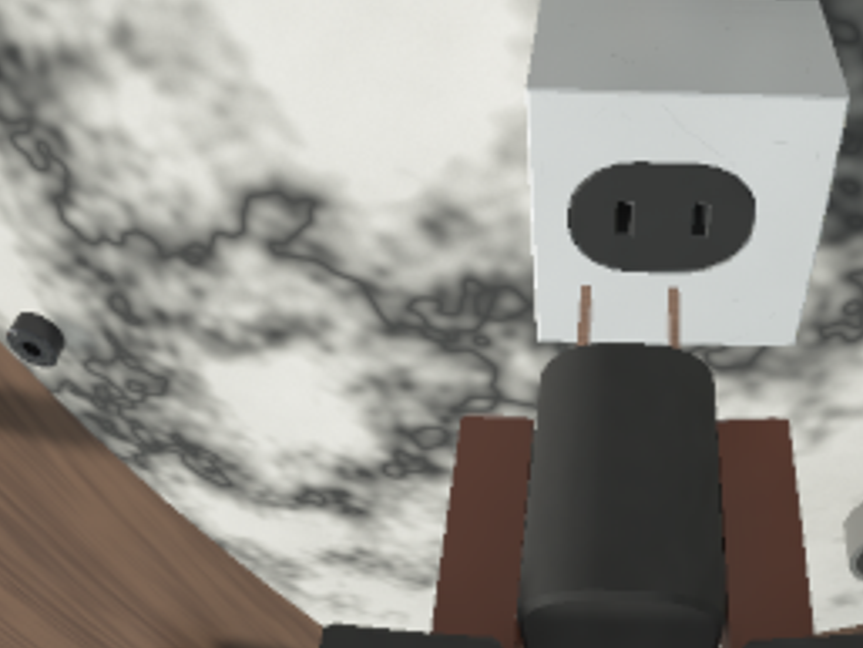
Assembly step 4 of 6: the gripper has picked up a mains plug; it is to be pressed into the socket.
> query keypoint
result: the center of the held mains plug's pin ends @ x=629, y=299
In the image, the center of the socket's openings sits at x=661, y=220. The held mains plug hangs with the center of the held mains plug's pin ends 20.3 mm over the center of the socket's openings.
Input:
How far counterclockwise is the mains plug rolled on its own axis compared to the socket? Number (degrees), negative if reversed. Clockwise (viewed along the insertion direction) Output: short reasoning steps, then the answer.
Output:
Across its tip, its midline runs from x=581, y=298 to x=678, y=300
Matched to the socket, that would run from x=581, y=297 to x=677, y=301
So it's rolled about 1° counterclockwise
Answer: +1
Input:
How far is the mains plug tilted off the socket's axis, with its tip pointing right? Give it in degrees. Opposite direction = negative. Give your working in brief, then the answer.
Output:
Tip at x=629, y=299
50 mm back along its center line: x=621, y=614
If it were straight, that would be at x=627, y=614
The difference has a component of 6.4 px left
At about 8.78 px/mm, that's 6.4 / 8.78 = 0.7 mm
Its back end leans asin(0.7 / 50) = 1° that way, so its tip points right
Answer: +1
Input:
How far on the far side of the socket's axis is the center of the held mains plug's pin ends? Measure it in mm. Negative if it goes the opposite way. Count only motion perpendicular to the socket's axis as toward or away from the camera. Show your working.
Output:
Tip at x=629, y=299, socket at x=661, y=220
Gap along the axis ≈ 20.3 mm
Pushed straight in, it lands at x=630, y=207
Its miss has a component of 13.6 px towards the camera
Scale that way ≈ 4.46 px/mm
Offset = 13.6 / 4.46 = 3.0 mm
Answer: -3.0
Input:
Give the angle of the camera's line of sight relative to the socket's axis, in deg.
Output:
43
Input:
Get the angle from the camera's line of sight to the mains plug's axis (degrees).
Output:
48
